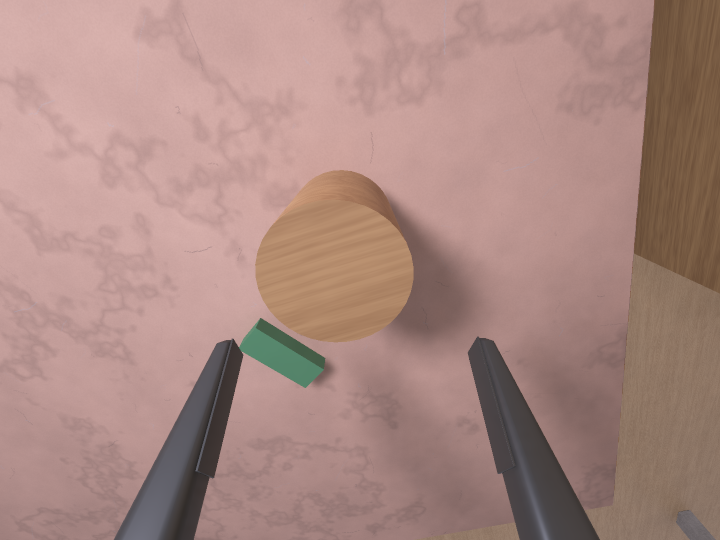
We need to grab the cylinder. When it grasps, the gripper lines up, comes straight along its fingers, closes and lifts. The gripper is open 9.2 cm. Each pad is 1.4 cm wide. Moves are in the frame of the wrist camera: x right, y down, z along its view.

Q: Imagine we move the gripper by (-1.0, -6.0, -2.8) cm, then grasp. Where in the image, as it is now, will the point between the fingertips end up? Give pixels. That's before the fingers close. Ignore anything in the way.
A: (322, 171)

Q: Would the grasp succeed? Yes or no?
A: No

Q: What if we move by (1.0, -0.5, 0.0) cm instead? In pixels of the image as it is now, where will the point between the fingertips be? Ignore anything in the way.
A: (381, 332)

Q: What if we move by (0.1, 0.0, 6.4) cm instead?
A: (358, 320)

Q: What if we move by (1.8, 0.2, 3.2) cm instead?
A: (393, 334)
